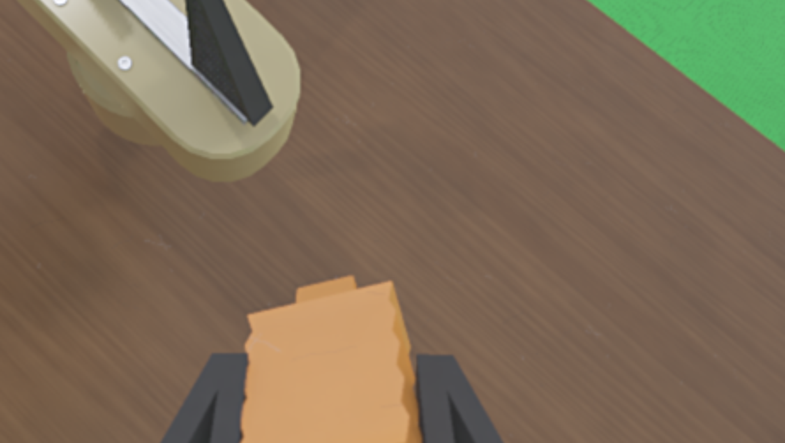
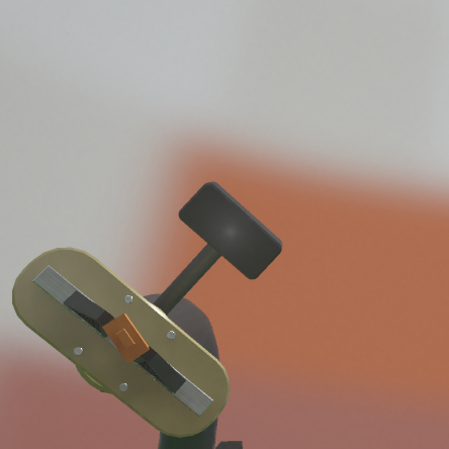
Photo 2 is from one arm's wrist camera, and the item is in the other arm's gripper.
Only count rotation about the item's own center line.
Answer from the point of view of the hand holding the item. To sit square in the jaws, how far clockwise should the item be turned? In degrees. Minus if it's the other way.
15
